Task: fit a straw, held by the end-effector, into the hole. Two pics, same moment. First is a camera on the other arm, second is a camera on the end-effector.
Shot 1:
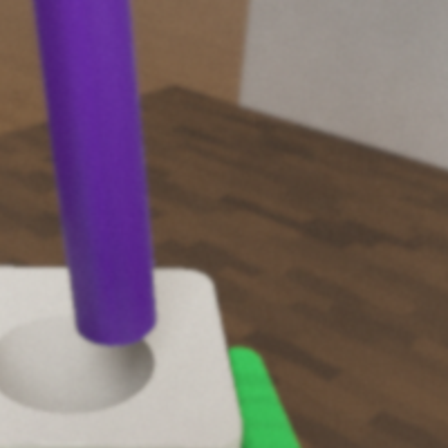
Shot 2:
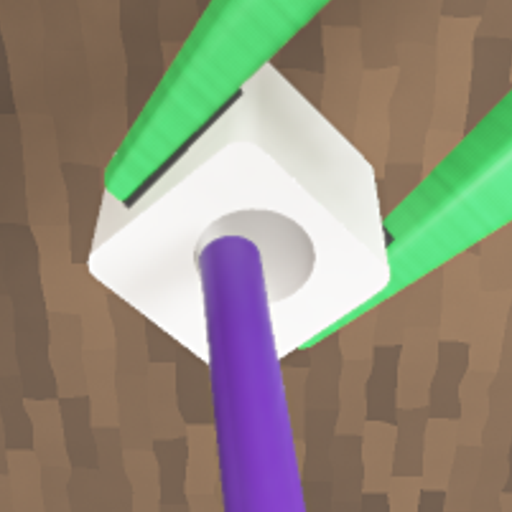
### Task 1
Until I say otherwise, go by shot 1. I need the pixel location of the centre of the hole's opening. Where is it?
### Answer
(70, 360)
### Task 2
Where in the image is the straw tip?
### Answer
(116, 320)
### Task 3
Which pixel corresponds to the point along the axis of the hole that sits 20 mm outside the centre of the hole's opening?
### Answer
(70, 198)
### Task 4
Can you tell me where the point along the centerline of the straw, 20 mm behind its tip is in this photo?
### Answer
(98, 159)
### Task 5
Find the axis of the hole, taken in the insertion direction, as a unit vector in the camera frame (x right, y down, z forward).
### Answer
[0.00, 0.95, 0.32]
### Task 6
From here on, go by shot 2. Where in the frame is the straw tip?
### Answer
(229, 259)
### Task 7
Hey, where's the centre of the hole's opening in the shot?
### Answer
(254, 258)
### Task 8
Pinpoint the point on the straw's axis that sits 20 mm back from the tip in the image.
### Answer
(242, 350)
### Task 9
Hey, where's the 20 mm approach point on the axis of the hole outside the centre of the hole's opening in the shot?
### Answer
(253, 342)
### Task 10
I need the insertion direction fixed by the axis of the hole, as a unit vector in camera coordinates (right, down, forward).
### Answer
[-0.05, -0.61, 0.79]
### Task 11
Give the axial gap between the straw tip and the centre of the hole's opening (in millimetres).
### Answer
5.0
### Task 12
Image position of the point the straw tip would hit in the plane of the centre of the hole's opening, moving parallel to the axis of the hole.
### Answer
(230, 240)
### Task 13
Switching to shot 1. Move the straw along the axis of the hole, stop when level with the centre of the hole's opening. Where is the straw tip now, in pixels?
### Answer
(115, 358)
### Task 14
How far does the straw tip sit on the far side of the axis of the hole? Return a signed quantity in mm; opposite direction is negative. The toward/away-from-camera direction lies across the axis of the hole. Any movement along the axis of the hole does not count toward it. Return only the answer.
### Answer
0.3
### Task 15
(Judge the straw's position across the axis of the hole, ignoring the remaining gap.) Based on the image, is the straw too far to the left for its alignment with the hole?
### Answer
No
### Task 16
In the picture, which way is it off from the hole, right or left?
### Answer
right
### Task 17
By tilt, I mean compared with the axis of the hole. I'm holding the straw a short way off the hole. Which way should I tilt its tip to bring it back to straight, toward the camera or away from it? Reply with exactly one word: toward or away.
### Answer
toward
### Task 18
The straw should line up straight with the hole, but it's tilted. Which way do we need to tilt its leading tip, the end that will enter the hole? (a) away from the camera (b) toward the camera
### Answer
b
